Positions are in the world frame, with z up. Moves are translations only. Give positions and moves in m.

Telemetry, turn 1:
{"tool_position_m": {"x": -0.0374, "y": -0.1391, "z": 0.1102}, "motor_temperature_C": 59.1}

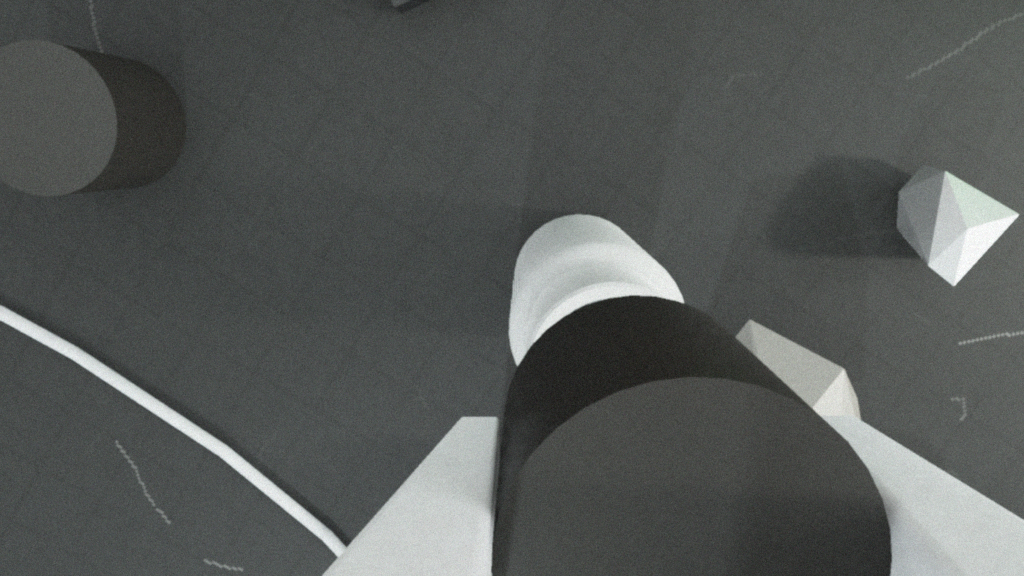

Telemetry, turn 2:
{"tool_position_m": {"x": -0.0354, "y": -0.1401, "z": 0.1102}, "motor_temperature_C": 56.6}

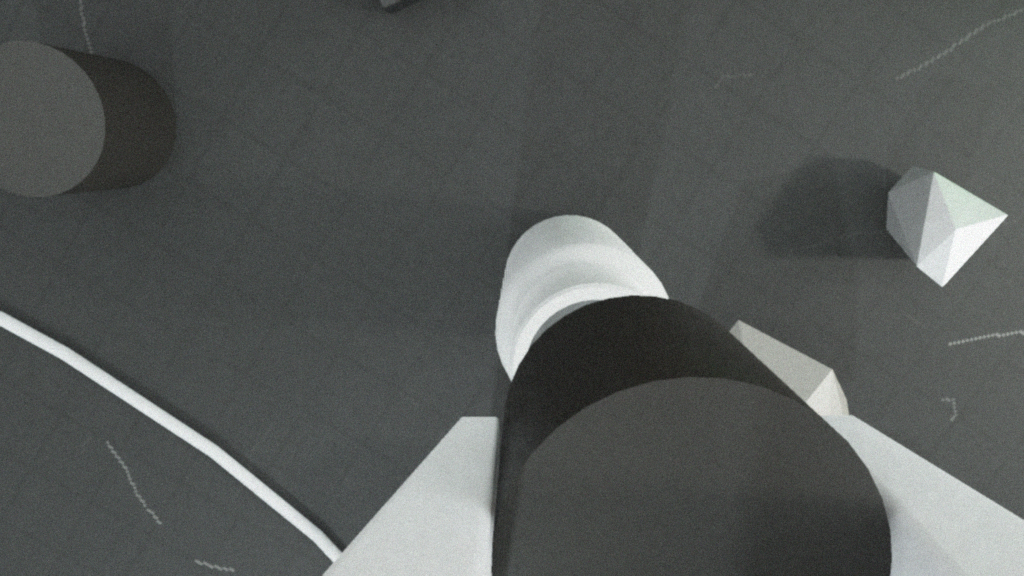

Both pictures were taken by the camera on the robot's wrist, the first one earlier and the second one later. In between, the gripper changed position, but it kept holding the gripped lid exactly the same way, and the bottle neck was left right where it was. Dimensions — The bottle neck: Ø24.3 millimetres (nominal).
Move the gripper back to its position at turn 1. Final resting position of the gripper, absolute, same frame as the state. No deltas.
{"x": -0.0374, "y": -0.1391, "z": 0.1102}

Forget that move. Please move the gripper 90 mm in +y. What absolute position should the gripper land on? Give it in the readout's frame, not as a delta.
{"x": -0.0354, "y": -0.0501, "z": 0.1102}
